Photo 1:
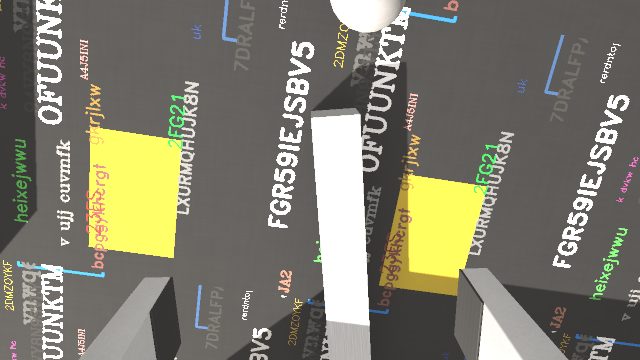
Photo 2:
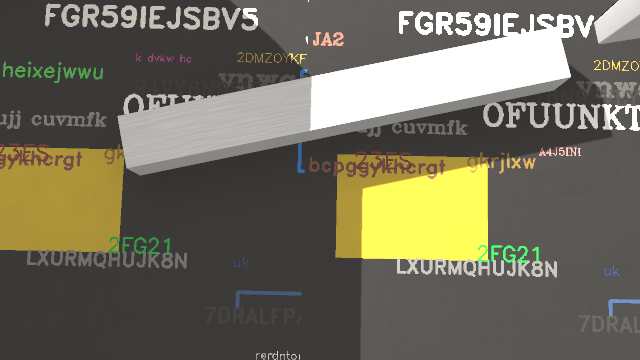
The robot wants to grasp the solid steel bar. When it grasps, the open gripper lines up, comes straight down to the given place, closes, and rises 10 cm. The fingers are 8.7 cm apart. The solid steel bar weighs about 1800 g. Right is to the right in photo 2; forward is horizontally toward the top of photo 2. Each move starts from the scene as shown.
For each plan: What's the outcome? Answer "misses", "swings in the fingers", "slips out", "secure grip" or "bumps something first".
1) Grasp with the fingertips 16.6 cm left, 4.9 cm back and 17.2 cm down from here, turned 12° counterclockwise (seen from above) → swings in the fingers
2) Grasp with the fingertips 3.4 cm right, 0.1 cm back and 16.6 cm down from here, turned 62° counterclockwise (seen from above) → slips out
